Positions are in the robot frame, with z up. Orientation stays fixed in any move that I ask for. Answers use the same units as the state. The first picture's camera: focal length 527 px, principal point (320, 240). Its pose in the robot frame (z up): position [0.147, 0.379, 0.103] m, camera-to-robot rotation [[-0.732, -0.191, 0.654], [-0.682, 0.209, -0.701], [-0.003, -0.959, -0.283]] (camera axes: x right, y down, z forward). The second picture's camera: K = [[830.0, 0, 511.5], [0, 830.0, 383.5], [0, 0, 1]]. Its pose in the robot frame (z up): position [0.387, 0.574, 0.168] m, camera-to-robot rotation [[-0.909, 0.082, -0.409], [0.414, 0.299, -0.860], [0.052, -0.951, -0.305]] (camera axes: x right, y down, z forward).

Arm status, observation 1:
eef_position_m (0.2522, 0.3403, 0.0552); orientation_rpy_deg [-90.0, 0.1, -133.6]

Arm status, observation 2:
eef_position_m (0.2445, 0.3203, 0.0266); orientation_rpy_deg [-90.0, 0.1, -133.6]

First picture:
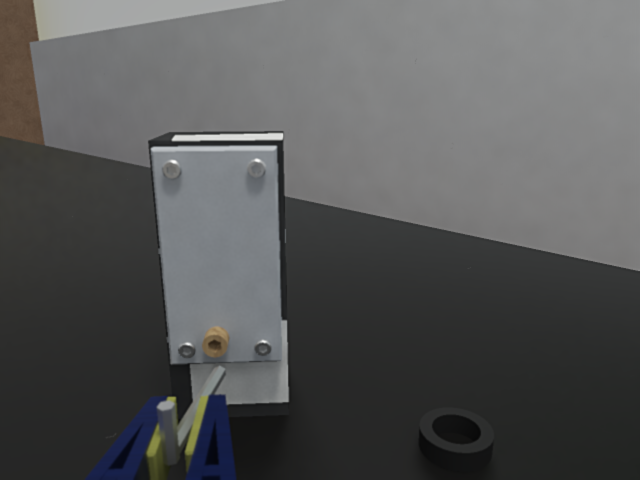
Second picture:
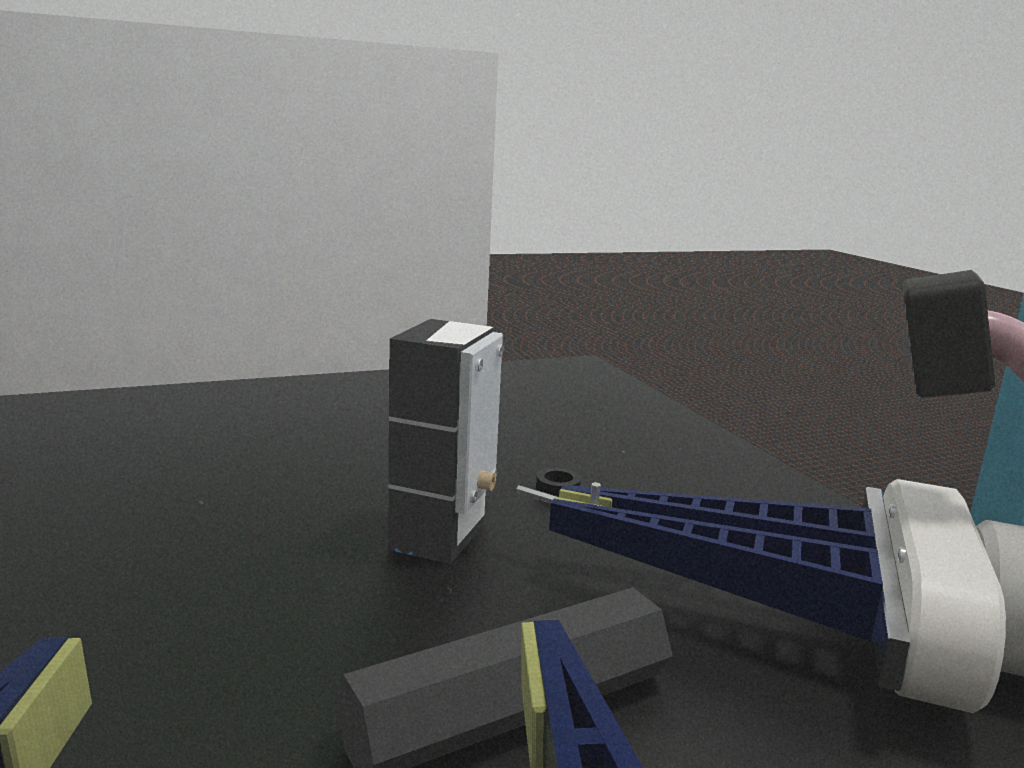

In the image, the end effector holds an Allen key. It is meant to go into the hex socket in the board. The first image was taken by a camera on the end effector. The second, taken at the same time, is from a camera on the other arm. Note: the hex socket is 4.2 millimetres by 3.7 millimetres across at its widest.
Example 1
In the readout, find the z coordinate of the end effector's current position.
0.0266 m
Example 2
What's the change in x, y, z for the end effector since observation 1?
(-0.0077, -0.0200, -0.0286)
